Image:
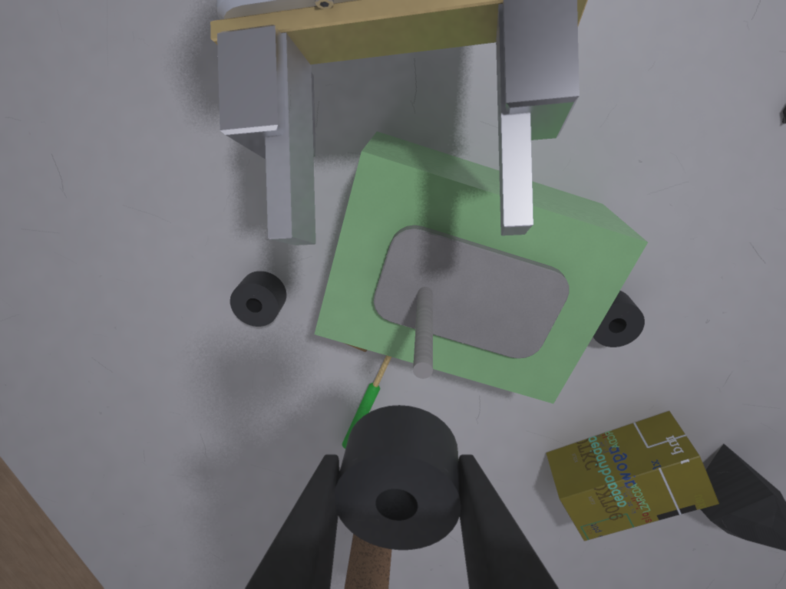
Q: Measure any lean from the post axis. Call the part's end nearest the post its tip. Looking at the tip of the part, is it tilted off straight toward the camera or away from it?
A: Away
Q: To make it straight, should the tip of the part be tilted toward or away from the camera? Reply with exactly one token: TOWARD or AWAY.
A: TOWARD
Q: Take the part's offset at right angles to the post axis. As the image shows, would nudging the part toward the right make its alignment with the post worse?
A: No
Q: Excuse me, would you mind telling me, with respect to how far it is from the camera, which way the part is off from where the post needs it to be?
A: Too near the camera
